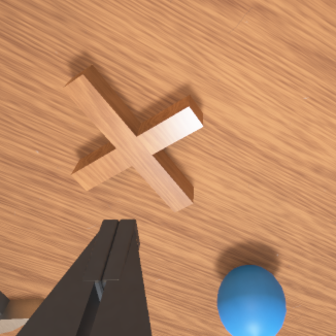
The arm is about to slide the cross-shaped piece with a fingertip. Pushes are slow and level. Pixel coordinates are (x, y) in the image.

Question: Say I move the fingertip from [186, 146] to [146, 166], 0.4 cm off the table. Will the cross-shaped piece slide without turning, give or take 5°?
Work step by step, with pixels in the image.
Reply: In the image, it goes mostly left.
The center of mass is at [136, 144]. Projected to the push's height, it's at [138, 140].
The push's line passes below the center of mass.
Pushing left, below the center of mass, turns it clockwise.
Answer: No.
